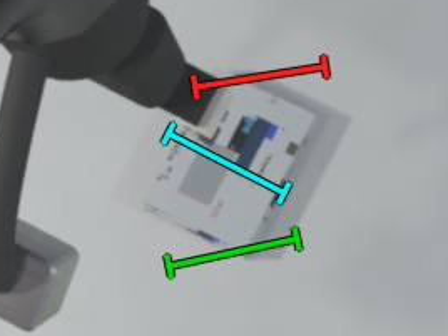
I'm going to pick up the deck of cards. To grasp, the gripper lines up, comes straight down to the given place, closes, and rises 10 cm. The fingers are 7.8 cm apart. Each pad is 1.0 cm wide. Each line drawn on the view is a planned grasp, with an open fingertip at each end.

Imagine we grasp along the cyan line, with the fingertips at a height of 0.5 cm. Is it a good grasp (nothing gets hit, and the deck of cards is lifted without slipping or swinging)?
Yes.
